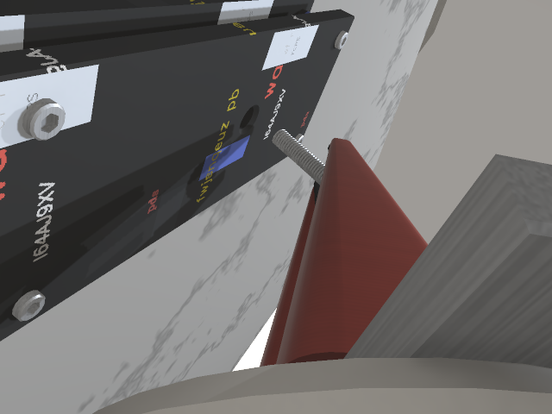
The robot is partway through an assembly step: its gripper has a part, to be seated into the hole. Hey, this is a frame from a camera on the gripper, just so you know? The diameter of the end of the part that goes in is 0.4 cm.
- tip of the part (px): (278, 136)
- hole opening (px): (249, 119)
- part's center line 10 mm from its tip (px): (309, 163)
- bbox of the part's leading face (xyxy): [271, 128, 285, 143]
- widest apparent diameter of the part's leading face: 18 px
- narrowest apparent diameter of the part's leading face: 9 px
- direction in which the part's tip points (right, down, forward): [-0.65, -0.64, 0.41]
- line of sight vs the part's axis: 60 degrees
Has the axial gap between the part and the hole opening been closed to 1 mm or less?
no
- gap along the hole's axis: 5.6 mm
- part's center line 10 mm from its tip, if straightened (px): (316, 158)
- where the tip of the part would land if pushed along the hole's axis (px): (257, 123)
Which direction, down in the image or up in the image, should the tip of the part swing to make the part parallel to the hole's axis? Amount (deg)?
down, 9 degrees
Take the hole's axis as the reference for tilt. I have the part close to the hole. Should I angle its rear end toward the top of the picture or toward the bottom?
Top
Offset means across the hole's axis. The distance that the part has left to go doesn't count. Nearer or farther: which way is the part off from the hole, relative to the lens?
Farther
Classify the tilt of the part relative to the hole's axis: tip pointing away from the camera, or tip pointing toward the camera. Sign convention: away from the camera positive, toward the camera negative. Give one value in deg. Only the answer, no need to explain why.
12
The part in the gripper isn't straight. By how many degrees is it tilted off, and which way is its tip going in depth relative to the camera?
12°, tip away from the camera
